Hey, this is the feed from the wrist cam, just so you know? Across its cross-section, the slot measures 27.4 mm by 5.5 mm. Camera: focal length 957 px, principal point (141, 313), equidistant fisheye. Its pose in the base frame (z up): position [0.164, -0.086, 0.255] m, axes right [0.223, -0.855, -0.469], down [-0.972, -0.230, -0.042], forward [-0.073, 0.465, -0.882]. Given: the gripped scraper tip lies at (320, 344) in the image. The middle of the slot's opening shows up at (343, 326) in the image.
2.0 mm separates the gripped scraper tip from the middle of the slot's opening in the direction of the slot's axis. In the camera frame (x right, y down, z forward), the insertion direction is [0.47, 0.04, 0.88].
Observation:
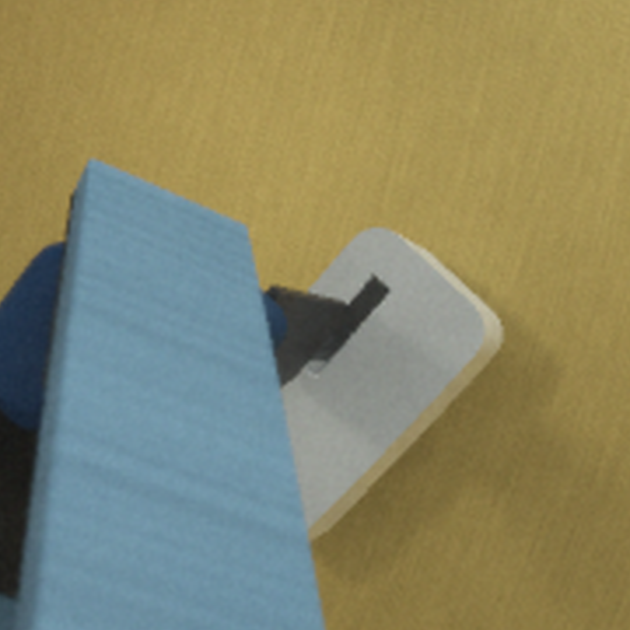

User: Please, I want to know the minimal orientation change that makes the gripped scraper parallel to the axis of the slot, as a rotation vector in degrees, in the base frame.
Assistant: [-3, 0, 0]
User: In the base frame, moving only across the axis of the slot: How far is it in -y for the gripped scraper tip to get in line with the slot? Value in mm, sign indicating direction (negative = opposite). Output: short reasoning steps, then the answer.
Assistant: Move down in the image ≈ -4.6 mm, along [-0.99, -0.17, 0.00]
Move away from the camera ≈ -4.7 mm, along [-0.17, 0.99, 0.00]
y: -4.6 × -0.17 + -4.7 × 0.99 = -3.9 mm
Answer: 3.9
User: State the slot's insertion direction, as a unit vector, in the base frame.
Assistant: [0.00, 0.00, -1.00]
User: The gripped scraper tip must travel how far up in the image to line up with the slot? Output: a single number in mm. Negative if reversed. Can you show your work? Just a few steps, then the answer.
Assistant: Leading end at (320, 344), slot at (343, 326)
Gap along the axis ≈ 2.0 mm
Pushed straight in, it lands at (323, 344)
Its miss has a component of 19.7 px down in the image
Scale that way ≈ 4.27 px/mm
Offset = 19.7 / 4.27 = 4.6 mm
Answer: 4.6
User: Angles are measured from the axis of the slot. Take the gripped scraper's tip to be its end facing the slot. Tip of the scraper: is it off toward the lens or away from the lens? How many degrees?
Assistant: Away from the lens, 3°
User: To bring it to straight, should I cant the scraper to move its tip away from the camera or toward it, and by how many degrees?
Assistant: Tip toward the camera, 3°
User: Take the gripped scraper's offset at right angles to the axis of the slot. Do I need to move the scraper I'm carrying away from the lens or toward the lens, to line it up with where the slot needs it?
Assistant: I need to move it toward the lens.
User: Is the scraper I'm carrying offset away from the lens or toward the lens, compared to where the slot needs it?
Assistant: It's offset away from the lens.
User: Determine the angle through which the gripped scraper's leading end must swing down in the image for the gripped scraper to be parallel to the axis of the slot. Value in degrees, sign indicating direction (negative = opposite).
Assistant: 0
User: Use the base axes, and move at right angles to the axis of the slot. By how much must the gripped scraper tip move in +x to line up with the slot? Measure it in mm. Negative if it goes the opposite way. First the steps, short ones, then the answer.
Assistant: Move down in the image ≈ -4.6 mm, along [-0.99, -0.17, 0.00]
Move away from the camera ≈ -4.7 mm, along [-0.17, 0.99, 0.00]
x: -4.6 × -0.99 + -4.7 × -0.17 = 5.4 mm
Answer: 5.4
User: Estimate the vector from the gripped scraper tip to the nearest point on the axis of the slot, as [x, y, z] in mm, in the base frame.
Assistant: [5.4, -3.9, 0.0]
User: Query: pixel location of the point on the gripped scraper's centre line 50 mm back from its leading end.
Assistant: (253, 342)
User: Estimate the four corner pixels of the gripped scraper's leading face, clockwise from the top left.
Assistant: (347, 308), (351, 312), (293, 379), (290, 376)
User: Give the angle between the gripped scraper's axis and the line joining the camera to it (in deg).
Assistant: 14°
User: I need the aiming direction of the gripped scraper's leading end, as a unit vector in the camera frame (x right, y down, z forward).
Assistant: [0.42, 0.04, 0.91]
